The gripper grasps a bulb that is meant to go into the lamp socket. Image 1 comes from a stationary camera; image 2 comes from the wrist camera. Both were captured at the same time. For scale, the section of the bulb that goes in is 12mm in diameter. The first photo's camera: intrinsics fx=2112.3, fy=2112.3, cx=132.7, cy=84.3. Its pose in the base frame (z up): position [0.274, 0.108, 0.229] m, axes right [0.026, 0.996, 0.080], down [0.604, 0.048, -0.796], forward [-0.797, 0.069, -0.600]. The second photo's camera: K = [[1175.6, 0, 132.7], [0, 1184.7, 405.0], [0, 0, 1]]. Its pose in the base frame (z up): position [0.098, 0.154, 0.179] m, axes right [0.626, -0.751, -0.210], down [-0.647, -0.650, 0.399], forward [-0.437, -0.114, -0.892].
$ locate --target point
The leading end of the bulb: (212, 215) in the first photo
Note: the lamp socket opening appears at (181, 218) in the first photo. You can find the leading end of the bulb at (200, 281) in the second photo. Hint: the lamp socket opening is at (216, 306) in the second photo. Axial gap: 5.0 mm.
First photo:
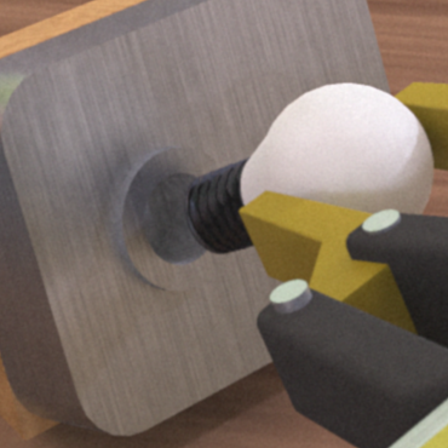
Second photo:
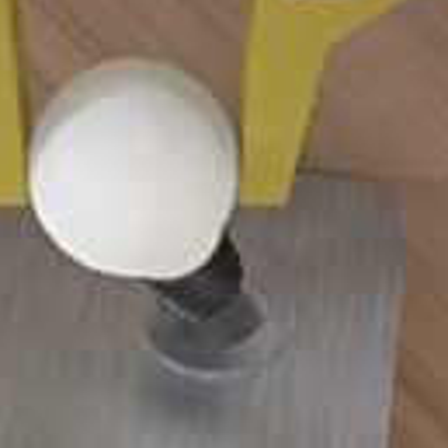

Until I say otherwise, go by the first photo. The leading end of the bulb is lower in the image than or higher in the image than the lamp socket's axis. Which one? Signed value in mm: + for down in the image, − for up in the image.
-0.9
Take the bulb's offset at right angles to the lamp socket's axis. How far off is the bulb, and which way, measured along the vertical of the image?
0.9 mm toward the top
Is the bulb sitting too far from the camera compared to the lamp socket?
Yes
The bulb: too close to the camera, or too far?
Too far
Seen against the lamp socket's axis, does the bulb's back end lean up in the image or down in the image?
Up
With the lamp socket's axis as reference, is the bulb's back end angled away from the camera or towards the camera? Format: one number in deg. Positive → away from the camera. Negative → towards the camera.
6.2
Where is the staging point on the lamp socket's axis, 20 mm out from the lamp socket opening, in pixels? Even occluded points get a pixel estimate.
(268, 226)
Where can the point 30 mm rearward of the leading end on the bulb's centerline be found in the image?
(368, 162)
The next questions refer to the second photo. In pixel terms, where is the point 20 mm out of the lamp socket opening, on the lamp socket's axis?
(212, 200)
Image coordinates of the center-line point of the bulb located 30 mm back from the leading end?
(120, 148)
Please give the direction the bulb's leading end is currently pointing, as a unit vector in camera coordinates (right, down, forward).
[0.33, 0.37, 0.87]
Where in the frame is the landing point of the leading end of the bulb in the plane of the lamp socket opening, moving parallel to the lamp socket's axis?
(201, 305)
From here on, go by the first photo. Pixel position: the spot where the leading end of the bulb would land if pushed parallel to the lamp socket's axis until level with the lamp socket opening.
(191, 213)
